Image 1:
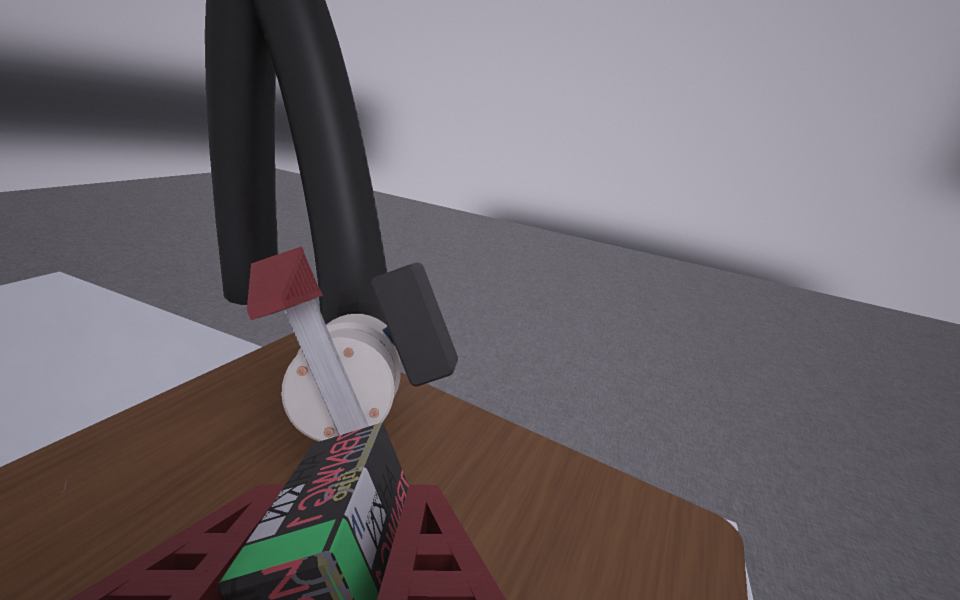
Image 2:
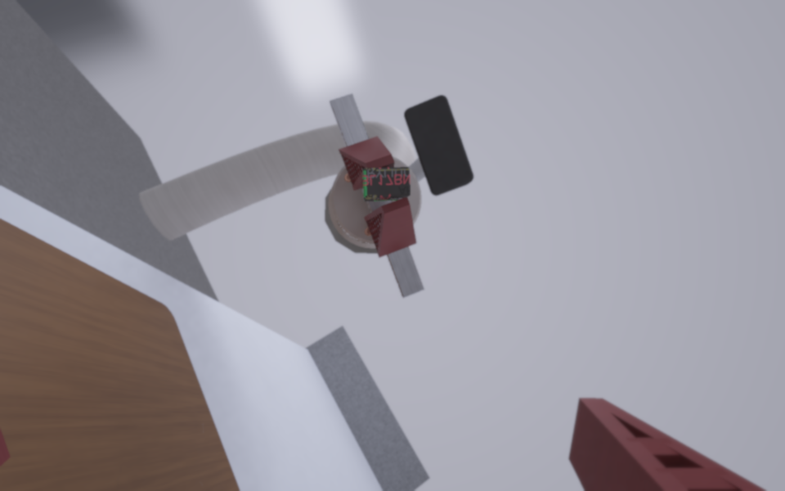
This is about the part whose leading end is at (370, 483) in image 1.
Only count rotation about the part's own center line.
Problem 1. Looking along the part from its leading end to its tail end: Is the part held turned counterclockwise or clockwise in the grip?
Clockwise
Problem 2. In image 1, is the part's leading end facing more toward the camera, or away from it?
Away
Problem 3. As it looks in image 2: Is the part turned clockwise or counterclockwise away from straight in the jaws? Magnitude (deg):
Clockwise, 18°
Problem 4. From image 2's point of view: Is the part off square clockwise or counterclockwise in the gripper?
Clockwise
